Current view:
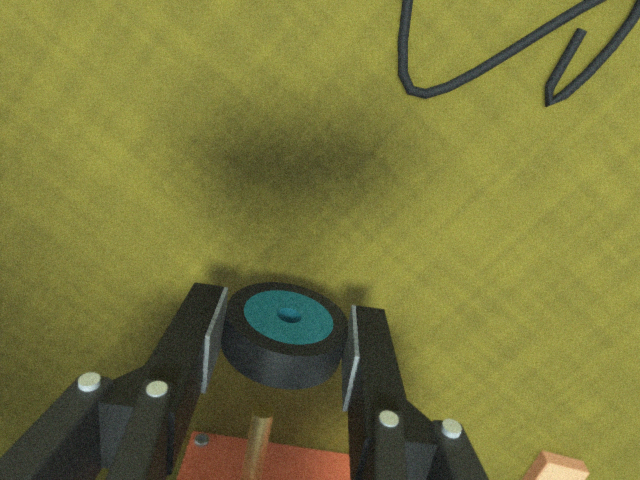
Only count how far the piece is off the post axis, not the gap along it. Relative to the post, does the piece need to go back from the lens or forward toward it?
Back from the lens, 2 mm.

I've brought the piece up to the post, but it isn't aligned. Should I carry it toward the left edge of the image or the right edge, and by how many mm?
The left edge, 2 mm

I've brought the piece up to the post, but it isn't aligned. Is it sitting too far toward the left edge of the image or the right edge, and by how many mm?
The right edge, 2 mm

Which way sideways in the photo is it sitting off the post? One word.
right

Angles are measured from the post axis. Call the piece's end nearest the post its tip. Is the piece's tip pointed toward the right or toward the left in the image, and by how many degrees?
Toward the left, 2°
